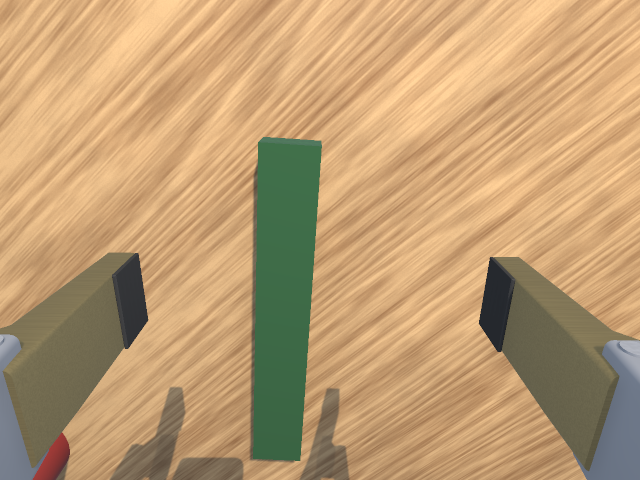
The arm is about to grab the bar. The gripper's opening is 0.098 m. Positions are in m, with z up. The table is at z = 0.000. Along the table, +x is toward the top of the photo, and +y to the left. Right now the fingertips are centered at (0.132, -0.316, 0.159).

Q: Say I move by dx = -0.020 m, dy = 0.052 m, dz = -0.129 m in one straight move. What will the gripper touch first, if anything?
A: Nothing

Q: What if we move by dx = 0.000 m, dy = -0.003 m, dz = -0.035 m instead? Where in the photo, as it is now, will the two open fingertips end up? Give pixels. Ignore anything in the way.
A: (189, 243) and (456, 246)

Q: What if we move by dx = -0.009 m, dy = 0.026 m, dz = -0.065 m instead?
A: (144, 239) and (368, 241)

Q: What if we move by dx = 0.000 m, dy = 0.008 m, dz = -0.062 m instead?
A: (181, 220) and (412, 223)

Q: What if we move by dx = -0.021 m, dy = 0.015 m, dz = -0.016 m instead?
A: (125, 321) and (414, 323)

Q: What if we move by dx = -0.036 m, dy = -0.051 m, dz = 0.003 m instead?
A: (320, 396) and (633, 399)

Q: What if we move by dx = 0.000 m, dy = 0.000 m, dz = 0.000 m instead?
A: (144, 287) and (483, 290)

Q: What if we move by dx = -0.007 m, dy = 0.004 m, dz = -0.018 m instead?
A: (156, 281) and (448, 284)
